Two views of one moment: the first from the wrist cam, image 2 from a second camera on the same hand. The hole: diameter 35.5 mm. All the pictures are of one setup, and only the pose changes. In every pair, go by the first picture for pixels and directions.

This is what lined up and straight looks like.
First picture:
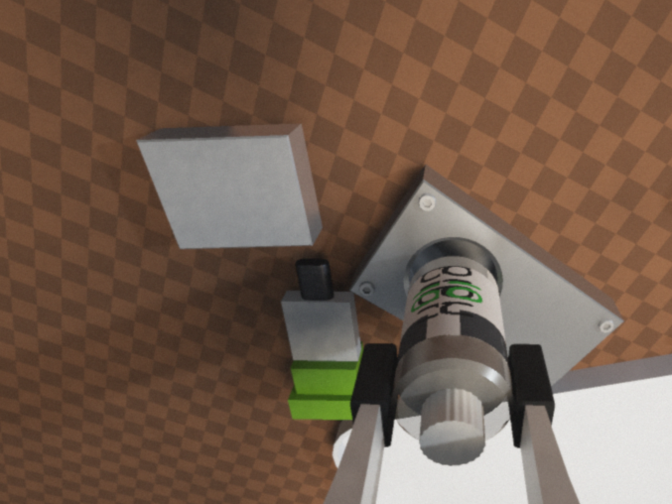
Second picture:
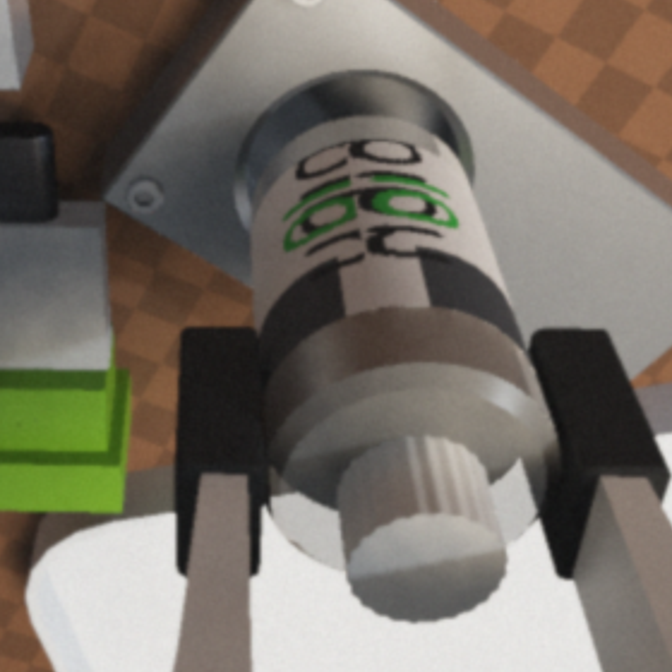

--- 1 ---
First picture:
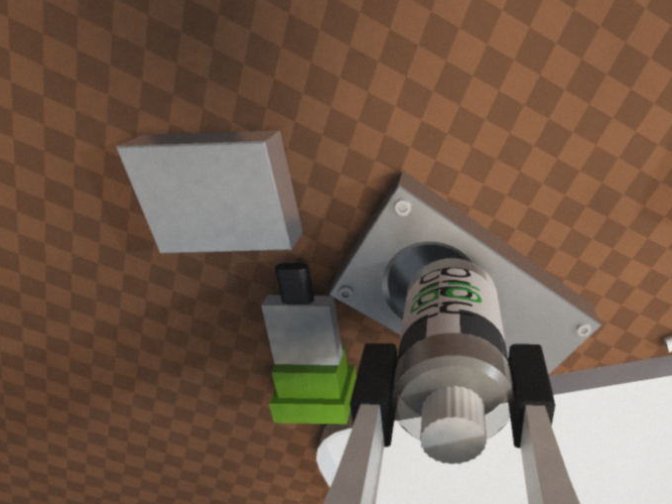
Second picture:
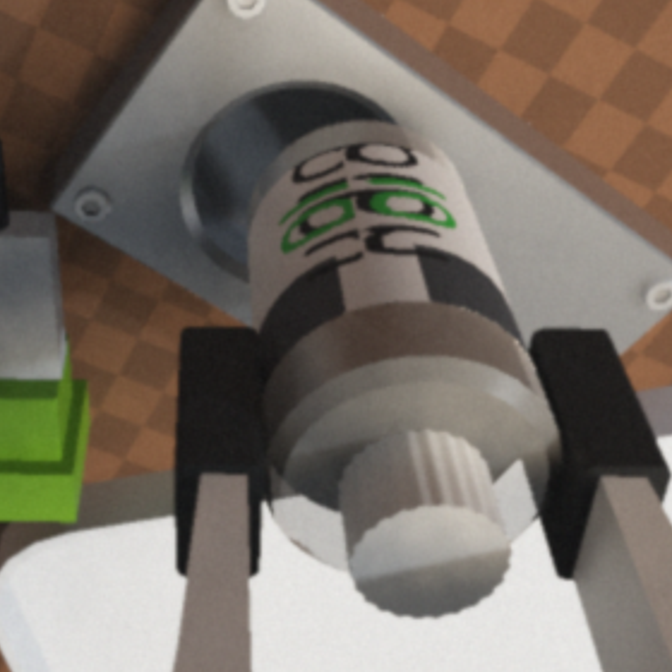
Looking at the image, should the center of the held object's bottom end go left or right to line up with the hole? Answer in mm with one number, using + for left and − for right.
8.3
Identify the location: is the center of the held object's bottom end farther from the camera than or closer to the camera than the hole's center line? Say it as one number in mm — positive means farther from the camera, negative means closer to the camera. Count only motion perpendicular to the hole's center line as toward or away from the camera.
-1.5
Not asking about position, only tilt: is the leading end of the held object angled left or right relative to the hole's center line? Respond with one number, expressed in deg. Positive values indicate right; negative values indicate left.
-1

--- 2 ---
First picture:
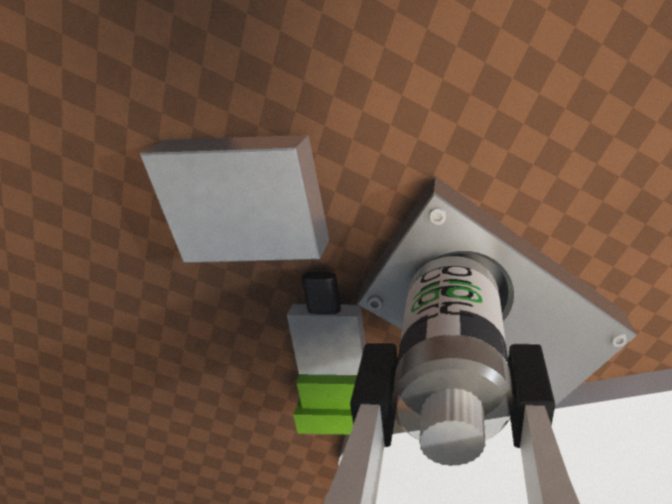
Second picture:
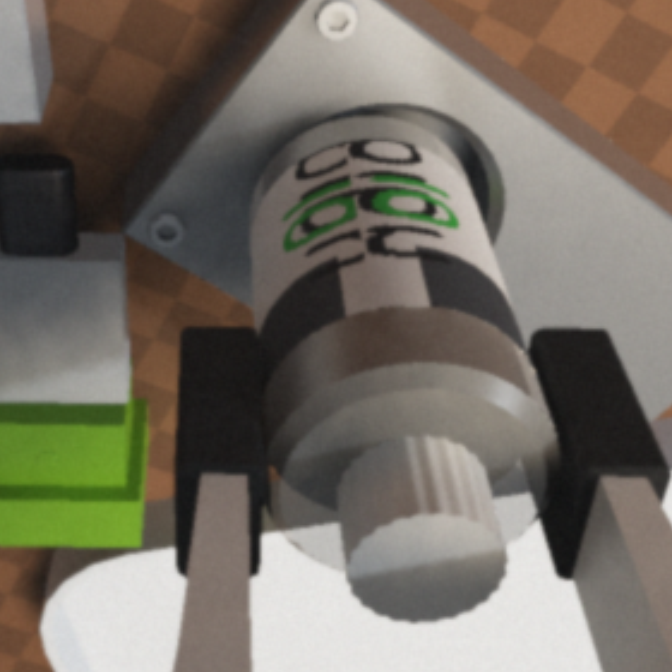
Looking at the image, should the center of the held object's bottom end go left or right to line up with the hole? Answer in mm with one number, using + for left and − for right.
-3.9
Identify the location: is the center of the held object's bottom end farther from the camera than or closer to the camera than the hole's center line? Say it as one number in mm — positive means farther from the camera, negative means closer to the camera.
-2.3
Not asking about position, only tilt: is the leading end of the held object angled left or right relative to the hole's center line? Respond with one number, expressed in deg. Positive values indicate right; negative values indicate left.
0
